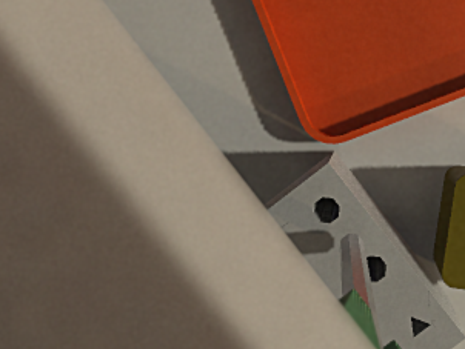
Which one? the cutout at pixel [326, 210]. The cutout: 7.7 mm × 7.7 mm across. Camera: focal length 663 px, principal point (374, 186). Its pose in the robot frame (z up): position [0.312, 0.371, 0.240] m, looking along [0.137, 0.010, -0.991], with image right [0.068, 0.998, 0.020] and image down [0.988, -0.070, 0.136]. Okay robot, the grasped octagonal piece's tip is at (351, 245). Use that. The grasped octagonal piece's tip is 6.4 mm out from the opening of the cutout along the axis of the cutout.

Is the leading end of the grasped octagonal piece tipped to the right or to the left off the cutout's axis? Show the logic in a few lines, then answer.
Leading end at (351, 245)
30 mm back along its center line: (355, 279)
If it were straight, that would be at (349, 272)
The difference has a component of 5.8 px to the right
At about 4.04 px/mm, that's 5.8 / 4.04 = 1.4 mm
Its rear end leans asin(1.4 / 30) = 3° that way, so its leading end points to the left
=> left
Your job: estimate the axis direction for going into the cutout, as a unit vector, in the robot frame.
[0.00, 0.00, -1.00]
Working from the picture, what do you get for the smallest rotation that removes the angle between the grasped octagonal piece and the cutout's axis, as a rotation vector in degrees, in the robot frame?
[2, -4, 0]
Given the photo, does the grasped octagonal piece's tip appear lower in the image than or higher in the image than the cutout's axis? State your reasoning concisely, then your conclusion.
Leading end at (351, 245), cutout at (326, 210)
Gap along the axis ≈ 6.4 mm
Pushed straight in, it lands at (351, 240)
Its miss has a component of 30.2 px toward the bottom of the picture
Scale that way ≈ 3.26 px/mm
Offset = 30.2 / 3.26 = 9.3 mm
=> lower
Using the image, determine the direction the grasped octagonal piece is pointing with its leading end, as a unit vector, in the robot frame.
[-0.07, -0.04, -1.00]
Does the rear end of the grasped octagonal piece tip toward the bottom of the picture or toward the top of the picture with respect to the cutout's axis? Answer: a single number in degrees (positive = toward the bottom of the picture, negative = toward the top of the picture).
4
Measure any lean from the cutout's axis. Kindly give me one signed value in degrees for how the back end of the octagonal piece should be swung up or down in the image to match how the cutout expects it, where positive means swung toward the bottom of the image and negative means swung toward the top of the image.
-4°
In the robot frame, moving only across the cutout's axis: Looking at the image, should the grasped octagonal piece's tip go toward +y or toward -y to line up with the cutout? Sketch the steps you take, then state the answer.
Move to the right ≈ -7.6 mm, along [0.07, 1.00, 0.00]
Move toward the bottom of the picture ≈ -9.2 mm, along [1.00, -0.07, 0.00]
y: -7.6 × 1.0 + -9.2 × -0.07 = -7.0 mm
=> -y
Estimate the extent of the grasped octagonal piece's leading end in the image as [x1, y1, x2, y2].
[339, 233, 363, 256]
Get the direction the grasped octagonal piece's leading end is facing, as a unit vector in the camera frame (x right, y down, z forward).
[-0.07, -0.20, 0.98]
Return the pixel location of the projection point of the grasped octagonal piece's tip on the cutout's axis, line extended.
(325, 214)
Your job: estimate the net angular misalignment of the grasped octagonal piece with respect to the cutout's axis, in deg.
5 degrees
